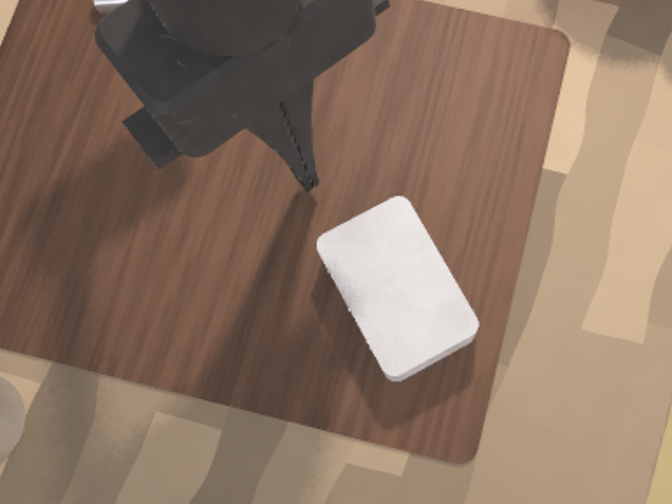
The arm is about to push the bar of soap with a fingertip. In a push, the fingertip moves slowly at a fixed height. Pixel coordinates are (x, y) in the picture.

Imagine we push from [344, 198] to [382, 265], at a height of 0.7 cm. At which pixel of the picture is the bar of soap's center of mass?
[397, 289]

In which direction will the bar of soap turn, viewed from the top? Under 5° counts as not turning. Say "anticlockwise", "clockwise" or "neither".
neither
